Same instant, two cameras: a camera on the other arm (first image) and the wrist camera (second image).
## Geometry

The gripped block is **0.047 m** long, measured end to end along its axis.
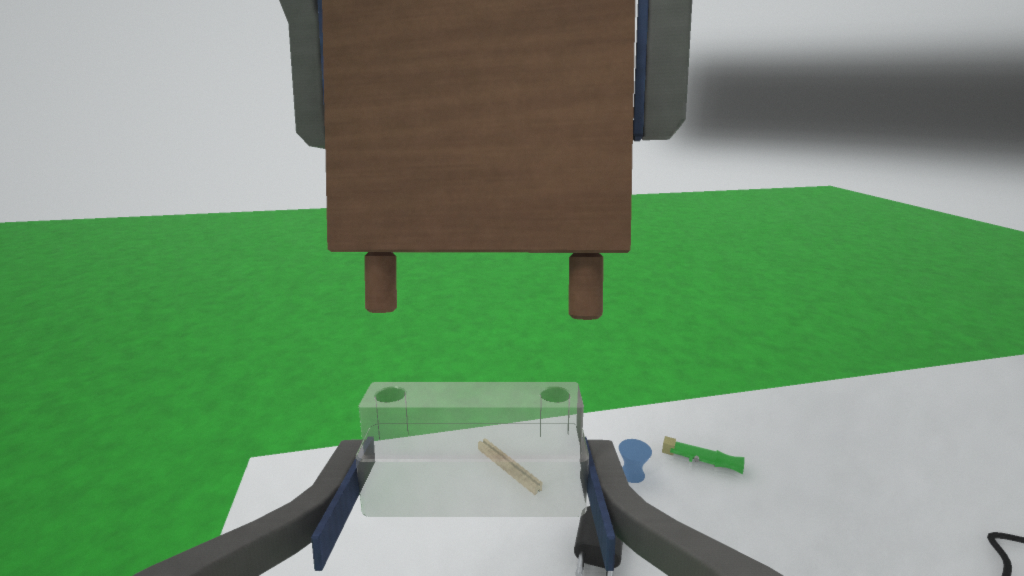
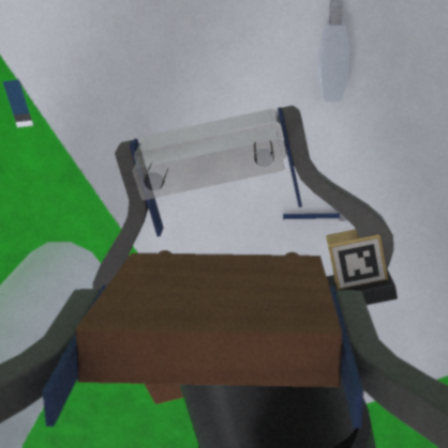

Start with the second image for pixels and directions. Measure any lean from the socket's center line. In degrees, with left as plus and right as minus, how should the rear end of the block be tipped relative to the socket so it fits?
-4.0°

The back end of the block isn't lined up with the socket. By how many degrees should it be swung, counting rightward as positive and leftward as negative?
+4.0°

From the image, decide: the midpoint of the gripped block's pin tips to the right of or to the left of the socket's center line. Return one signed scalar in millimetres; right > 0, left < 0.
7.4

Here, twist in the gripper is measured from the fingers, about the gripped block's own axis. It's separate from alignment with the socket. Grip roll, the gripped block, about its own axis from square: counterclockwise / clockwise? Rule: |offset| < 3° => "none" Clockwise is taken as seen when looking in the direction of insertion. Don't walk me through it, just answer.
none

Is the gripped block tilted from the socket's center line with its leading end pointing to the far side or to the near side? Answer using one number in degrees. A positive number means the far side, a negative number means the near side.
12.9

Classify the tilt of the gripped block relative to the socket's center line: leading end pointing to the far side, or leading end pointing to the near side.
far side

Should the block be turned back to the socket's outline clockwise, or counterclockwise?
counterclockwise

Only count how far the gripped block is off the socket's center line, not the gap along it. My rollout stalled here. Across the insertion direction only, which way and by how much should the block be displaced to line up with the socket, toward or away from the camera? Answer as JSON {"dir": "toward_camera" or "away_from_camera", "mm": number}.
{"dir": "toward_camera", "mm": 14.3}

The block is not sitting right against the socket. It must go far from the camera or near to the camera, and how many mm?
Near to the camera, by 14.3 mm.

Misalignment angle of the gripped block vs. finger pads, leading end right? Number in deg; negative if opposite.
1.1
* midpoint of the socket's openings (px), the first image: (472, 394)
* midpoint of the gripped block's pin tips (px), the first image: (478, 314)
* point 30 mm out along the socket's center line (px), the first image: (469, 244)
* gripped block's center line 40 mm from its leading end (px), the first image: (478, 44)
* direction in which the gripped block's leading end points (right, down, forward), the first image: [0.00, 1.00, 0.07]
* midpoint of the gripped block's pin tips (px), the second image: (228, 259)
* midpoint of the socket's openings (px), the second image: (208, 170)
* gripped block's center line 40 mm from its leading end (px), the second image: (212, 337)
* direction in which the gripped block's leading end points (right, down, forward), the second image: [0.01, -0.13, 0.99]
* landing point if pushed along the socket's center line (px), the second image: (230, 216)
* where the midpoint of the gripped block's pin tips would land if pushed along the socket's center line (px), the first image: (481, 442)
